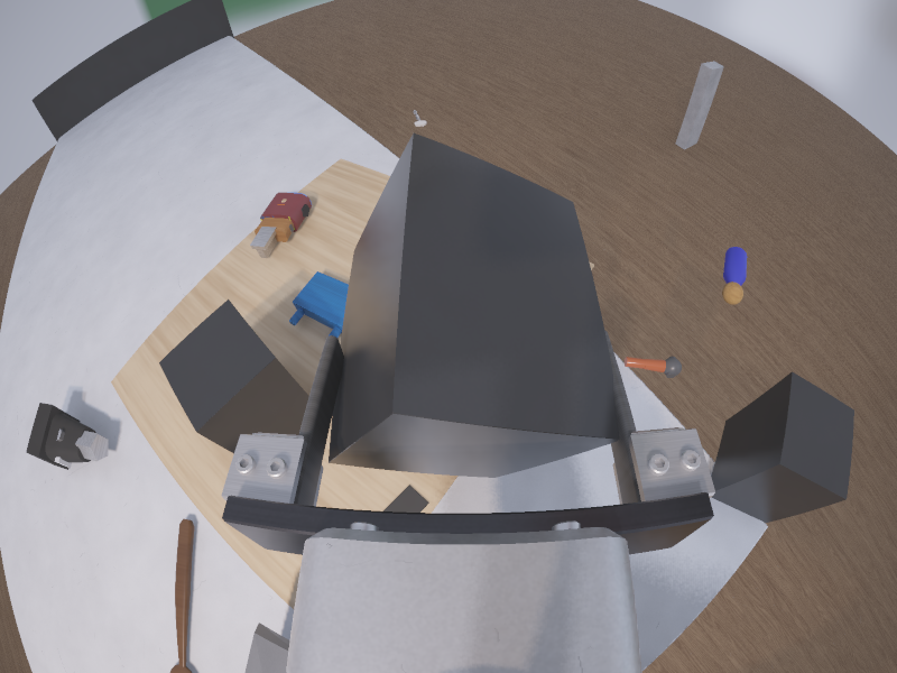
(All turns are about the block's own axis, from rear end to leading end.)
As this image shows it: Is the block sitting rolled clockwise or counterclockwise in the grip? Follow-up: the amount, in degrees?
30.2 degrees clockwise

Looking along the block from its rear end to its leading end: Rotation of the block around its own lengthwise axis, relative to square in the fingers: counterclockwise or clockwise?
Clockwise

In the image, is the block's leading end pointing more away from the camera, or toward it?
Away

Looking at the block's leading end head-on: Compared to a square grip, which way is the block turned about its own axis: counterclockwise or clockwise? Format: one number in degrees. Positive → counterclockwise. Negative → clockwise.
30.2

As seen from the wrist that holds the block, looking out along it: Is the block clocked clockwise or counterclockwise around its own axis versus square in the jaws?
Clockwise
